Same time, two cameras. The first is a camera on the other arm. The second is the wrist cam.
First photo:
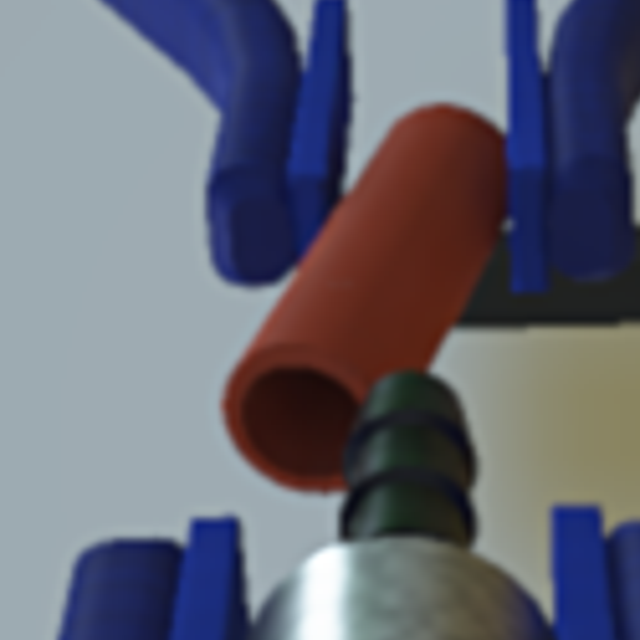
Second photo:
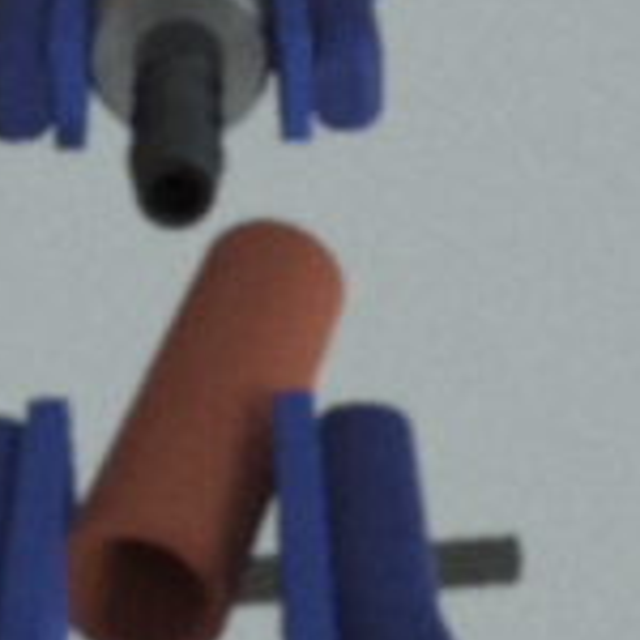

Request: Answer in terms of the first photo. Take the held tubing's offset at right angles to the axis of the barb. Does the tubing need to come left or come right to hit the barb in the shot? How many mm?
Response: Right, 5.6 mm
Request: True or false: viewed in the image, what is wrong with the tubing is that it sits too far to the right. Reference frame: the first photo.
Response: False
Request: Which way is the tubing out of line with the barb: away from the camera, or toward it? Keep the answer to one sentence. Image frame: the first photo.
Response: It is out of line away from the camera.
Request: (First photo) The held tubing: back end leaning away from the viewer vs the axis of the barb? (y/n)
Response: no
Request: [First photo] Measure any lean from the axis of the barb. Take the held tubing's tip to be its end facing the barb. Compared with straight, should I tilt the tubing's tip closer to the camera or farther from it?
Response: Closer to the camera.
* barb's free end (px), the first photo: (412, 414)
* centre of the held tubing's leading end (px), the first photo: (303, 423)
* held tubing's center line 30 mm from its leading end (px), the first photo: (441, 185)
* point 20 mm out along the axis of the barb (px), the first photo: (420, 238)
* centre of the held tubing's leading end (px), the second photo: (272, 282)
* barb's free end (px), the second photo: (175, 194)
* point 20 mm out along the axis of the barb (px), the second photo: (170, 357)
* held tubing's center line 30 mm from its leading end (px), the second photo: (150, 568)
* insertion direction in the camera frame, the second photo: [-0.05, -0.50, 0.86]
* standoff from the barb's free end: 5.5 mm
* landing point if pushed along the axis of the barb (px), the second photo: (270, 240)
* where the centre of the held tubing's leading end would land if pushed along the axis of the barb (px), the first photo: (297, 477)
